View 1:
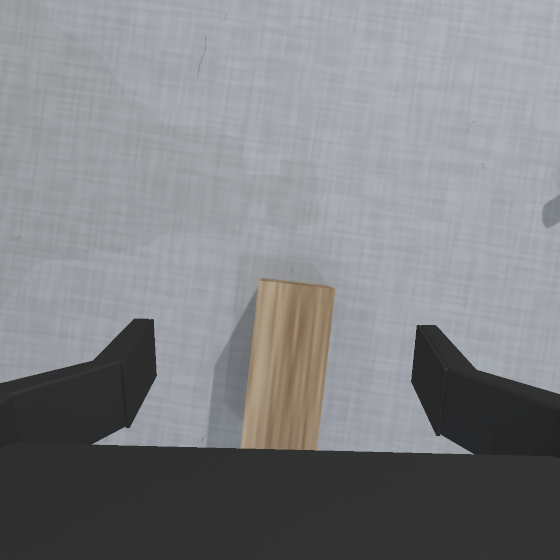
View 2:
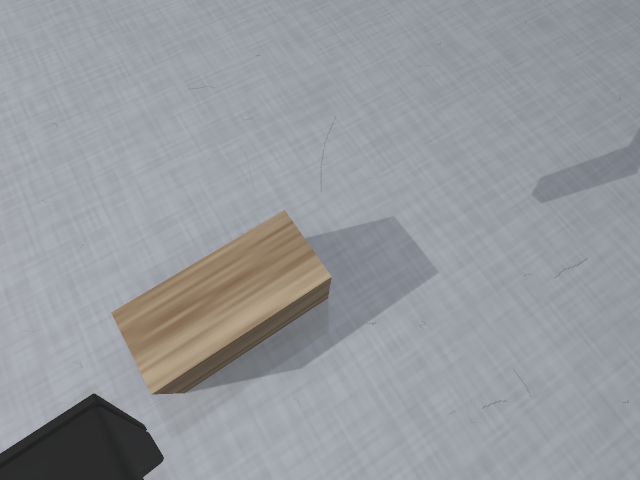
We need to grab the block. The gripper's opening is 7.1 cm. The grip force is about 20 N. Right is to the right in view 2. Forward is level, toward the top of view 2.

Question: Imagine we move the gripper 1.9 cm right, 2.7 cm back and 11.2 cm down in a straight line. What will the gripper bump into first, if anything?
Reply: The block
